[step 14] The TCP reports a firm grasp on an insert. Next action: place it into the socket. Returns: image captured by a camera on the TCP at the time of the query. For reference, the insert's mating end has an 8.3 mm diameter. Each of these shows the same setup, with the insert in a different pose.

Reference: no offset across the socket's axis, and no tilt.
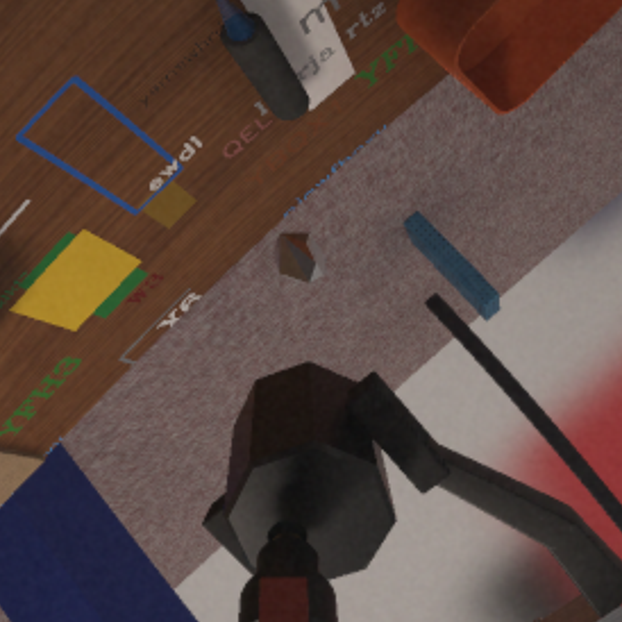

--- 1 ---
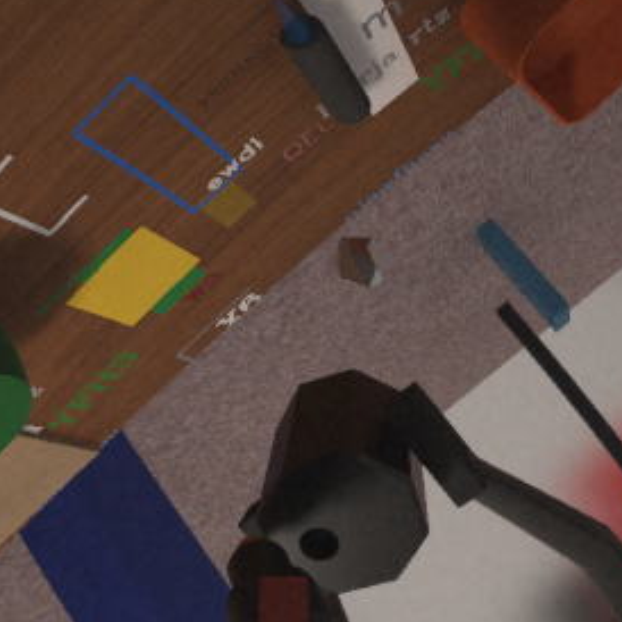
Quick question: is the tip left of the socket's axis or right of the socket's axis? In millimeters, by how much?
Left, 15.9 mm
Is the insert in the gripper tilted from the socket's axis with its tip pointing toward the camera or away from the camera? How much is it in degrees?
Away, 3°
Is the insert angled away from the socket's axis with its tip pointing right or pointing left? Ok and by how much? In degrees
Left, 19°
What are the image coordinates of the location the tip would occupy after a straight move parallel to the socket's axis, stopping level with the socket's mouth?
(253, 538)

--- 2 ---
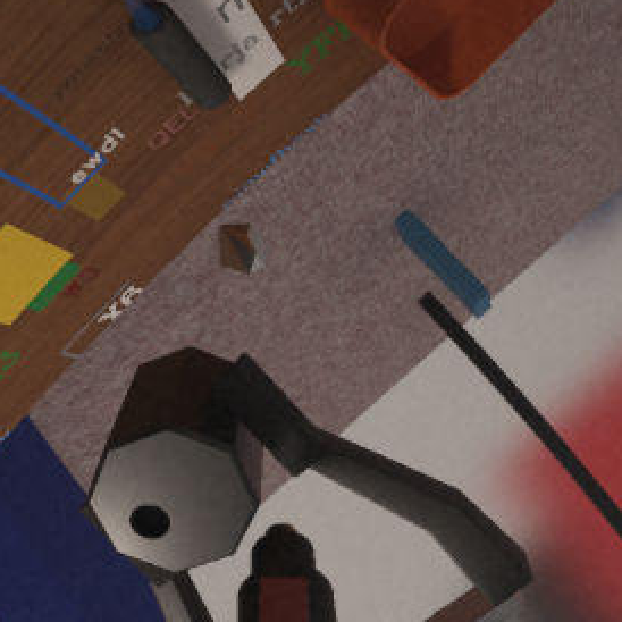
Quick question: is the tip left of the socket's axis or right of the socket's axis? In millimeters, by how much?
Right, 31.4 mm
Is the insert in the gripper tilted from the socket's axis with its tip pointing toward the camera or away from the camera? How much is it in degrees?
Toward, 4°
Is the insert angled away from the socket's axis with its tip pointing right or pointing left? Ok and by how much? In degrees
Left, 3°
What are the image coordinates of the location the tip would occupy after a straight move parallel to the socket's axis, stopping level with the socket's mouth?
(281, 531)

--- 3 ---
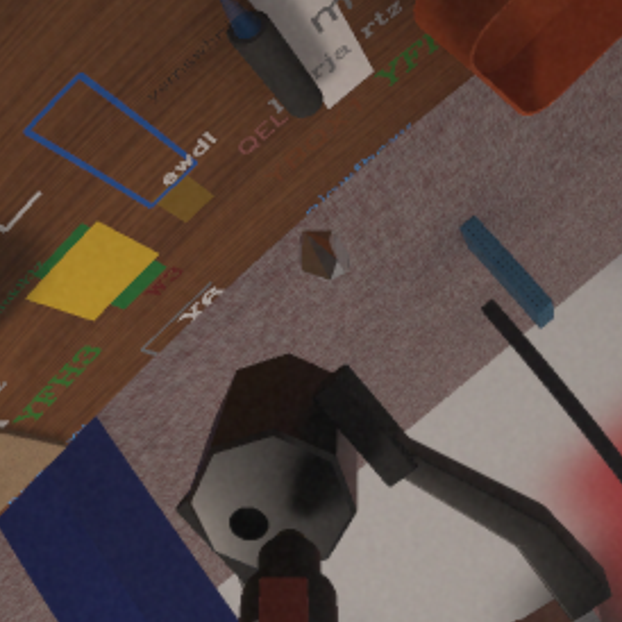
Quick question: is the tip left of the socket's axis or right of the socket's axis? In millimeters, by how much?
Right, 10.5 mm
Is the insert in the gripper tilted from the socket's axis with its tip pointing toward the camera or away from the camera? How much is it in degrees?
Toward, 1°
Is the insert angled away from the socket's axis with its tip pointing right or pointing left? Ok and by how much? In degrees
Left, 4°
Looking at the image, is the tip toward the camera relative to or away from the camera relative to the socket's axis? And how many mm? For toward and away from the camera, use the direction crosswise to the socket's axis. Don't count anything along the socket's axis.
Toward, 1.6 mm
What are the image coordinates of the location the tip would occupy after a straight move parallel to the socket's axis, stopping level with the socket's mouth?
(291, 525)

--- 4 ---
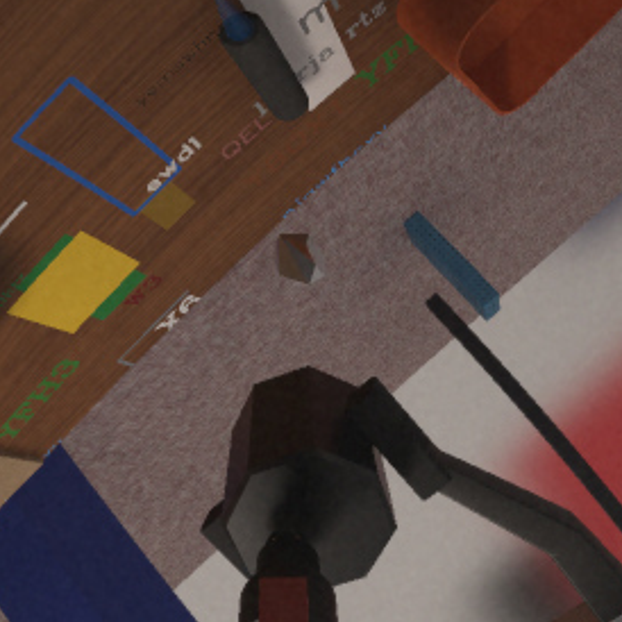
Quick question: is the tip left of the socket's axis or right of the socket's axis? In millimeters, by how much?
Right, 0.3 mm
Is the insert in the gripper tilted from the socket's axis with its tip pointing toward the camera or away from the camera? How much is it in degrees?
0°
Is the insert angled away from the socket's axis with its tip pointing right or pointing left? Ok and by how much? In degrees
0°
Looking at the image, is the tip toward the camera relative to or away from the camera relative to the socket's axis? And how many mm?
0.0 mm
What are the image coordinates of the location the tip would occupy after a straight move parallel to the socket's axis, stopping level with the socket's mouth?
(287, 545)

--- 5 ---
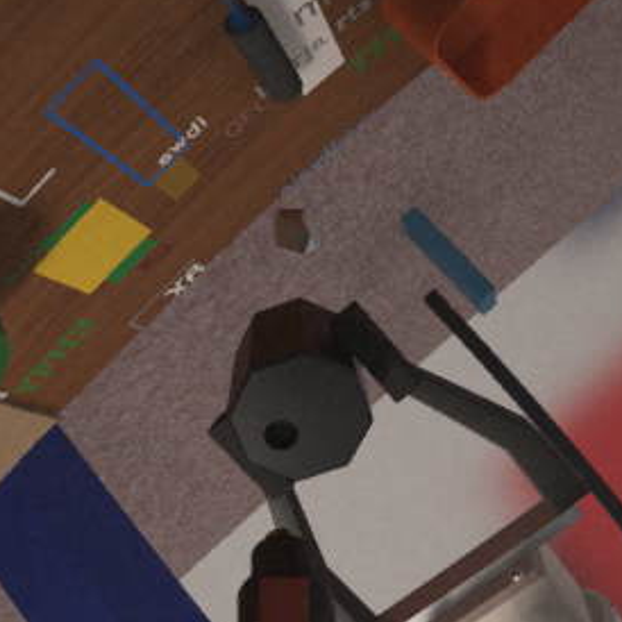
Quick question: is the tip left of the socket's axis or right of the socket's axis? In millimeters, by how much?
Right, 0.1 mm
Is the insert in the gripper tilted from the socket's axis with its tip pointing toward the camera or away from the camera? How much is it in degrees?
Toward, 2°
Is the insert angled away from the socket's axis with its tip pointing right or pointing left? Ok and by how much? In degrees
Left, 3°
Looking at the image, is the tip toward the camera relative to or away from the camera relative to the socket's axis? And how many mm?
Away, 4.4 mm
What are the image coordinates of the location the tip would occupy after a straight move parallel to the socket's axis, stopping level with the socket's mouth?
(281, 448)

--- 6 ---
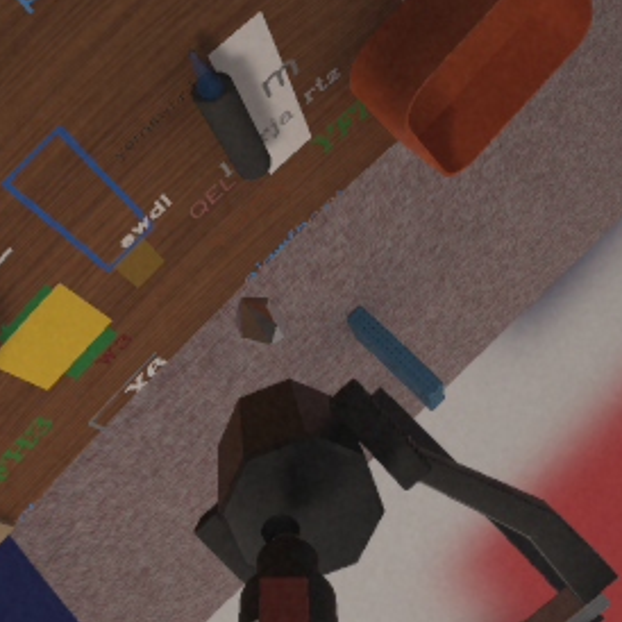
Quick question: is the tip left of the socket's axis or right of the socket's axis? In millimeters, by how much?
Right, 1.0 mm
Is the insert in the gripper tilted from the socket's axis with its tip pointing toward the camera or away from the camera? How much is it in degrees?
Toward, 7°
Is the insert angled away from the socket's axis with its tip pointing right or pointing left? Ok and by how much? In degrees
Right, 5°
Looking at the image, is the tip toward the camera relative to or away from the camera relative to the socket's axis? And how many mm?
Toward, 0.9 mm
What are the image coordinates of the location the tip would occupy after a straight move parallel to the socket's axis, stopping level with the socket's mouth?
(284, 527)

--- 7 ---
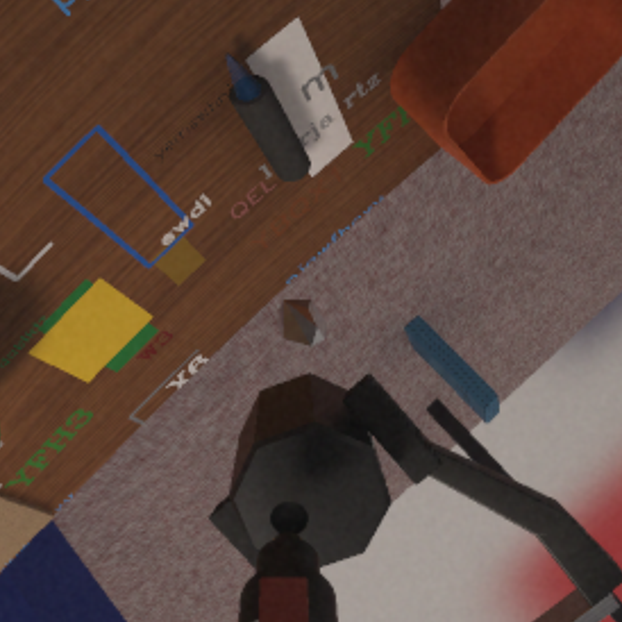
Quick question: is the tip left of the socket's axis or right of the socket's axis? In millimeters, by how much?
Left, 0.4 mm
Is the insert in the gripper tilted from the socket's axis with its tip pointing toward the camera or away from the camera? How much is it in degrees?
Toward, 8°
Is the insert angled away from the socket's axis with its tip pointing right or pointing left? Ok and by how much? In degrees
0°
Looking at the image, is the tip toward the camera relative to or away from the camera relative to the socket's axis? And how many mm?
Toward, 0.3 mm
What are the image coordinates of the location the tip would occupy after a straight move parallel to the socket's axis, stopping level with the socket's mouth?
(287, 517)
